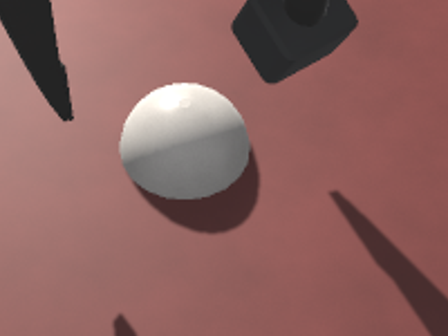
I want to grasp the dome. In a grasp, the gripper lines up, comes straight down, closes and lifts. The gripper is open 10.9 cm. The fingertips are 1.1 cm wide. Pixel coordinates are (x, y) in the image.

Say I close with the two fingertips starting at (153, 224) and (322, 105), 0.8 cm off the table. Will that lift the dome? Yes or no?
No
